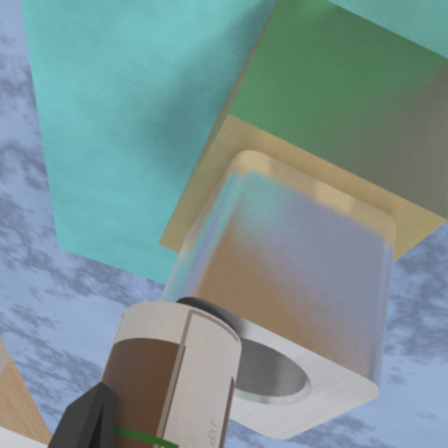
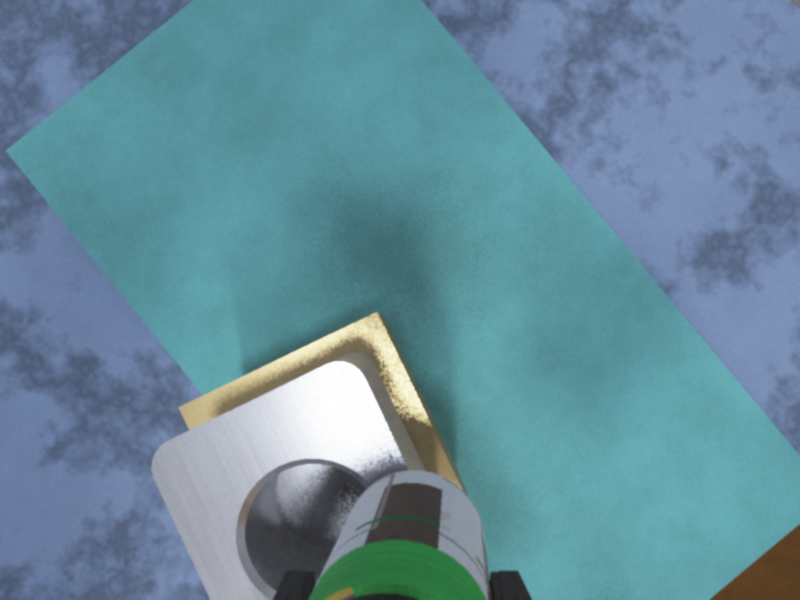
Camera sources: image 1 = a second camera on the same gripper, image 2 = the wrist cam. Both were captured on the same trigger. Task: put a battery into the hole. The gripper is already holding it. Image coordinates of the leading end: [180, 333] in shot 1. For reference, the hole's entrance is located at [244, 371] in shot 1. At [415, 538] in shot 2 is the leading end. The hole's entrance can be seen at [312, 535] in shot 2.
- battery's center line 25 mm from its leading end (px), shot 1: [156, 426]
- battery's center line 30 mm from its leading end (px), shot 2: [405, 596]
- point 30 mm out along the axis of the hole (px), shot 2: [291, 584]
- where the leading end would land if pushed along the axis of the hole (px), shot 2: [414, 533]
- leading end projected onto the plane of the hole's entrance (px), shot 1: [184, 322]
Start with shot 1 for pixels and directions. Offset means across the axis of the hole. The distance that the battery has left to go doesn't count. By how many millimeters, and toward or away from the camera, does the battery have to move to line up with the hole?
15.4 mm away from the camera.
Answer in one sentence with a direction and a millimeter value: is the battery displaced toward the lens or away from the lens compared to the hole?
It is displaced 15.4 mm toward the lens.
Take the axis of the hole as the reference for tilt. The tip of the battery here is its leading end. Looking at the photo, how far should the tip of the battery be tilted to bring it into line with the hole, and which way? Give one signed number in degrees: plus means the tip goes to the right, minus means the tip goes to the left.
5.4°
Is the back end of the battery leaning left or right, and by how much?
Right, 5.4°
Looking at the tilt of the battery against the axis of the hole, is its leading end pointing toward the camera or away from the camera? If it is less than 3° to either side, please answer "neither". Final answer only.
neither
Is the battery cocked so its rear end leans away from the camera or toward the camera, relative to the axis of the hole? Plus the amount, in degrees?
away, 0.9°
